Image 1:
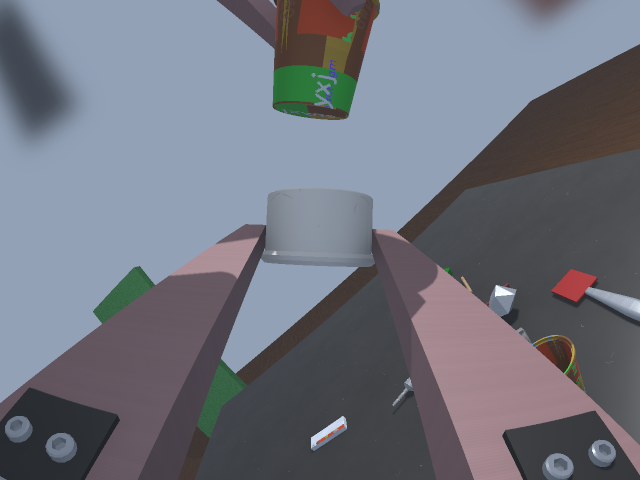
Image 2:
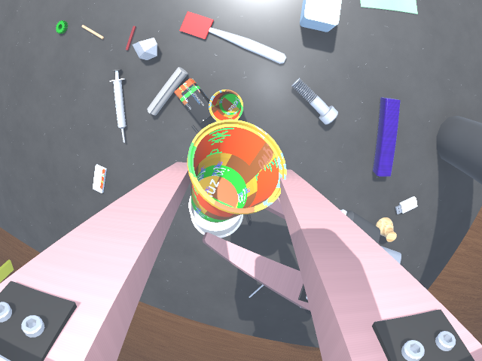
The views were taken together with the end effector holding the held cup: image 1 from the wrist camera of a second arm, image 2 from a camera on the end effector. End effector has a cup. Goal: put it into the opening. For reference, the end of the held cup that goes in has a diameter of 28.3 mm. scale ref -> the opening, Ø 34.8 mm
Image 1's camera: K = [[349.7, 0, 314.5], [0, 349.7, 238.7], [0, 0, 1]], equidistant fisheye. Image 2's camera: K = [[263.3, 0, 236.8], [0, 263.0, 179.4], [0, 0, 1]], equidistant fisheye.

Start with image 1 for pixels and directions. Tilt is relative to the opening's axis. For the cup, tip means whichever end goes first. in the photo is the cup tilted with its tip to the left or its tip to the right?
left
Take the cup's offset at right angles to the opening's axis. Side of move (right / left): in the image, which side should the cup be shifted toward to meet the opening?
Right
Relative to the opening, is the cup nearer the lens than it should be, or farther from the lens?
Nearer
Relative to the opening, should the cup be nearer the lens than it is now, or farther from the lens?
Farther
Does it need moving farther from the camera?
Yes.
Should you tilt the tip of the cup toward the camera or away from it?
toward
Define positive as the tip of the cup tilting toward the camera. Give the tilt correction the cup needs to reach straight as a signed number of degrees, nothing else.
13.0
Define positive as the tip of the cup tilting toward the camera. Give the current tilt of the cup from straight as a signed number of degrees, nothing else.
-13.0
